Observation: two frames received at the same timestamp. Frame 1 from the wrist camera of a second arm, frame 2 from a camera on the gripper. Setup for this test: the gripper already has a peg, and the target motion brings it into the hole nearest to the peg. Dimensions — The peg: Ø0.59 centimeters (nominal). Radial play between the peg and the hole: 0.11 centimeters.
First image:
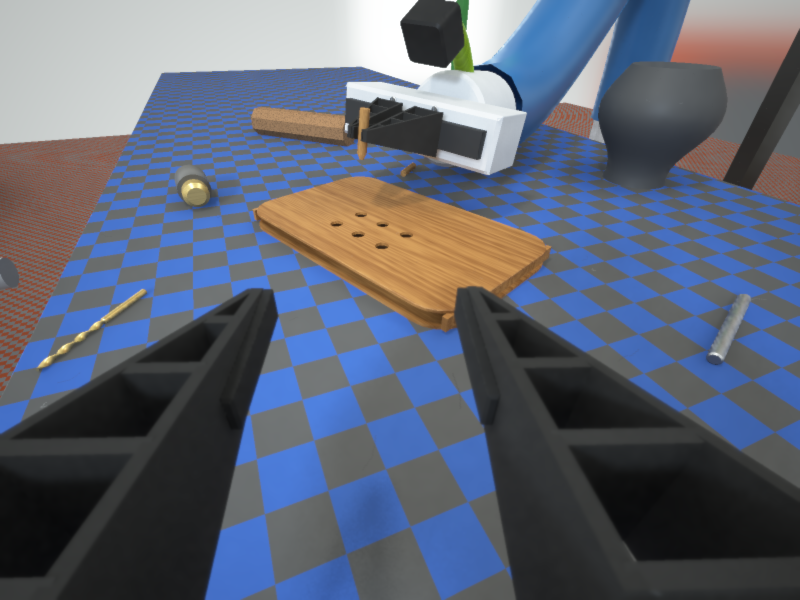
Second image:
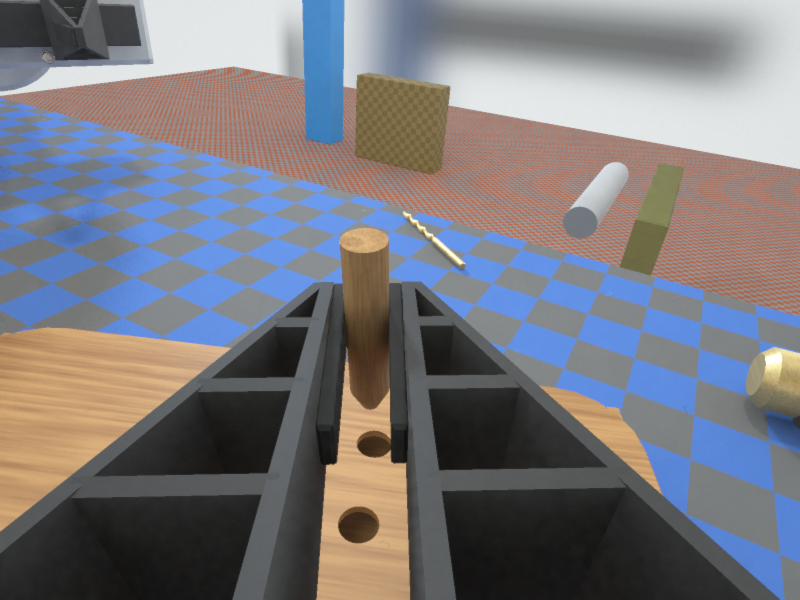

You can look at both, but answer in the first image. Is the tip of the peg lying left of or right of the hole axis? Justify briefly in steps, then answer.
Lower end at [361, 159], hole at [361, 214]
Gap along the axis ≈ 35.0 mm
Pushed straight in, it lands at [363, 212]
Its miss has a component of 2.2 px right
Scale that way ≈ 1.5 px/mm
Offset = 2.2 / 1.5 = 1.5 mm
=> Right

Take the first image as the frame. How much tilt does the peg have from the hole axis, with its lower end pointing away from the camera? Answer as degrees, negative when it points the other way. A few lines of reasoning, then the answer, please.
If it were straight, the peg would be seen about 74° from end-on
It's seen about 75° from end-on
Its upper end leans 75 - 74 = 1° farther from the camera, so its lower end points closer to the camera
=> -1

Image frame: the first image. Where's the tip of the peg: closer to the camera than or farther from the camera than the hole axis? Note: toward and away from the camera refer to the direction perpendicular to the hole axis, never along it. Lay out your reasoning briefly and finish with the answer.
The first image: lower end at [361, 159], hole at [361, 214]
The second image: lower end at [370, 403], hole at [358, 524]
Let g be the gap along the axis, d the offset away from the first image's camera, and s the offset to the right in the first image
s ≈ 1.5 mm
In the first image it looks 33.4 mm out along the axis: 0.92 g + 0.4 d = 33.4
In the second image it looks 17.0 mm out along the axis: 0.56 g - 0.62 d - 0.55 s = 17.0
Solving: g = 35.0 mm, d = 2.9 mm
=> Farther

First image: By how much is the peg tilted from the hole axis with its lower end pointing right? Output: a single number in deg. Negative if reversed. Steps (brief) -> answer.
Lower end at [361, 159]
20 mm back along its center line: [363, 124]
If it were straight, that would be at [360, 124]
The difference has a component of 3.5 px right
At about 1.7 px/mm, that's 3.5 / 1.7 = 2.1 mm
Its upper end leans asin(2.1 / 20) = 6° that way, so its lower end points left
=> -6
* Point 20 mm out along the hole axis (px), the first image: [360, 184]
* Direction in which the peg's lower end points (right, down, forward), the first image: [-0.11, 0.82, 0.56]
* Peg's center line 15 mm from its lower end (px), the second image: [367, 327]
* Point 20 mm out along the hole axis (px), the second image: [361, 453]
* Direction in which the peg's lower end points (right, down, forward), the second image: [-0.01, 0.80, 0.60]
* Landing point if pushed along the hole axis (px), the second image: [363, 540]

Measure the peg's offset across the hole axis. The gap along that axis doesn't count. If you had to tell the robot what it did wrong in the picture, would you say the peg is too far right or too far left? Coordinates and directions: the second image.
I'd say it's too far right.
